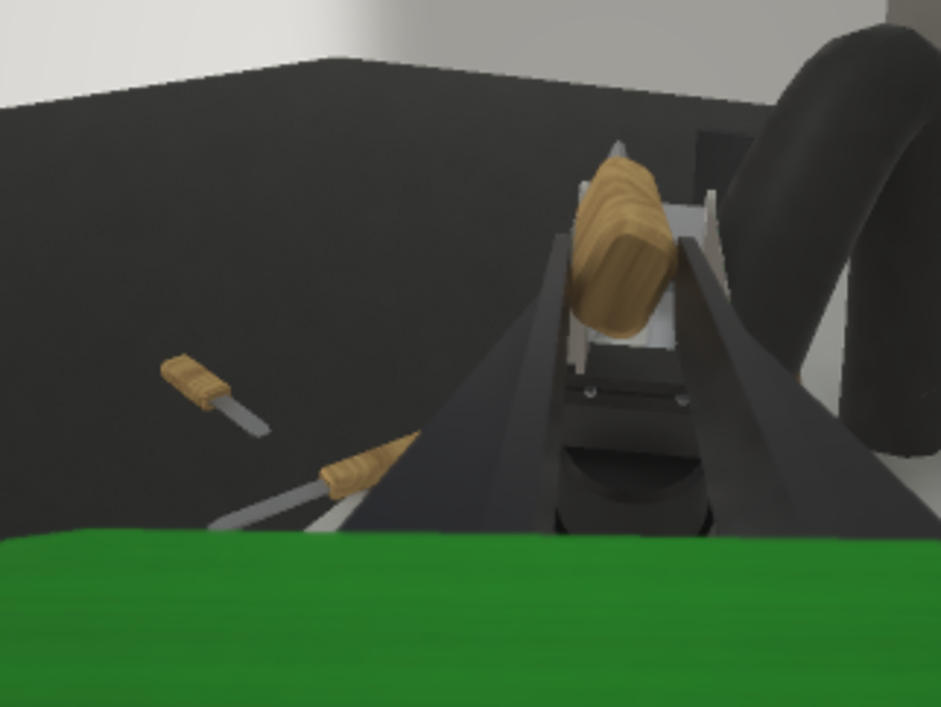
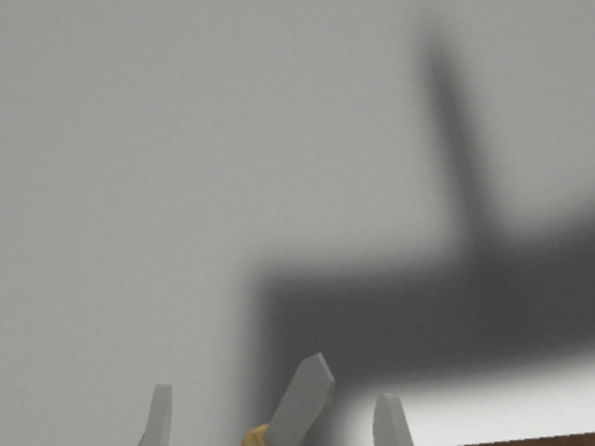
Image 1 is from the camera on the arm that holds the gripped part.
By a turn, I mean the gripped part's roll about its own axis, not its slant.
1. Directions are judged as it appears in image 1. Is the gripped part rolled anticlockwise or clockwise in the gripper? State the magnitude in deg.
26° clockwise
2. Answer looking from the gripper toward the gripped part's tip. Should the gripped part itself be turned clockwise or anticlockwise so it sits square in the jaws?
Anticlockwise
